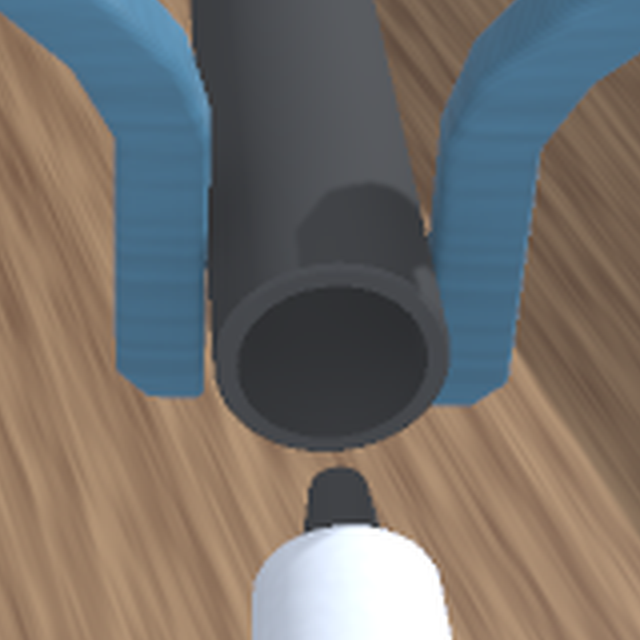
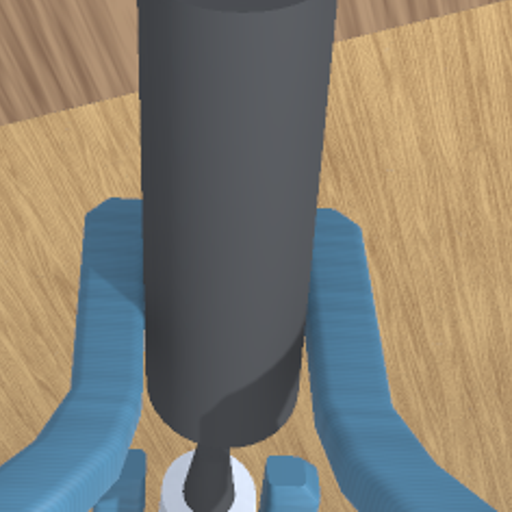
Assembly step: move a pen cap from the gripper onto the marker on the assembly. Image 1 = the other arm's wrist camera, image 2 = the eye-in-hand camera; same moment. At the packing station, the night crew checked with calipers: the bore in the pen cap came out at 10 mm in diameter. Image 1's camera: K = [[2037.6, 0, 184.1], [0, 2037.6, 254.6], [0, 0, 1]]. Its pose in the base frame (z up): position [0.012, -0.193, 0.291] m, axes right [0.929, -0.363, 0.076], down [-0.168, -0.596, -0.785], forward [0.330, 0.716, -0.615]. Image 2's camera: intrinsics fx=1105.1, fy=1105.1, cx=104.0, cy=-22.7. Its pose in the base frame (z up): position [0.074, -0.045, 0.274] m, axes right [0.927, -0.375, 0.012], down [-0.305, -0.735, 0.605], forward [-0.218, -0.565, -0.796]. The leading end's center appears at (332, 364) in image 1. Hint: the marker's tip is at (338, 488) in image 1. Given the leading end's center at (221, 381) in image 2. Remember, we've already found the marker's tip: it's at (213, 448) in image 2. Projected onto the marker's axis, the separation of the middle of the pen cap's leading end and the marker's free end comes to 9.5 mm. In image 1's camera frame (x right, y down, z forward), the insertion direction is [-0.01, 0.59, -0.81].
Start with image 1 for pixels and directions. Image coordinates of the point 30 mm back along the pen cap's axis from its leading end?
(291, 77)
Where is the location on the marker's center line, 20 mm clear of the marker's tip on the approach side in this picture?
(319, 245)
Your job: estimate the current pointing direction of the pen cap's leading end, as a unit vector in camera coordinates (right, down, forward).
[0.03, 0.57, -0.82]
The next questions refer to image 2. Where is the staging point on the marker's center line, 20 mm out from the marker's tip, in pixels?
(227, 298)
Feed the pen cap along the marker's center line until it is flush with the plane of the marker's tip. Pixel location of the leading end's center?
(215, 448)
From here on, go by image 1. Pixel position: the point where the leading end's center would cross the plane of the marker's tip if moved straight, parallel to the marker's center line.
(342, 488)
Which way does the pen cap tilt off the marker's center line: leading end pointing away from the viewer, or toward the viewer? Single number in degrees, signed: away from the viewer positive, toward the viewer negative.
-1
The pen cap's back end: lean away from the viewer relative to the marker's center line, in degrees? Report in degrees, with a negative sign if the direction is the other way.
1
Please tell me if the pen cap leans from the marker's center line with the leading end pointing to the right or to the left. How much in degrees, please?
Right, 2°
